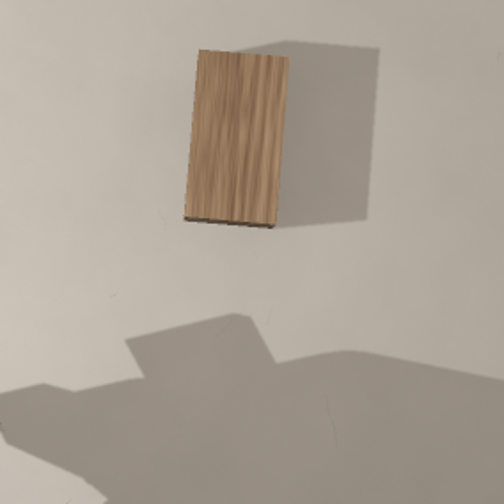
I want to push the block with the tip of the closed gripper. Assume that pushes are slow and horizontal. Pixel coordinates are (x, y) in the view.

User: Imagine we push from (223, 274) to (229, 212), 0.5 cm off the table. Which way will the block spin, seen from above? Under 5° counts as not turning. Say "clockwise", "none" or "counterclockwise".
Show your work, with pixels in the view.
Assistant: In the view, it goes mostly up.
The center of mass is at (236, 139).
The push's line passes through the center of mass.
Pushing up, through the center of mass, slides it with almost no turn.
Answer: none
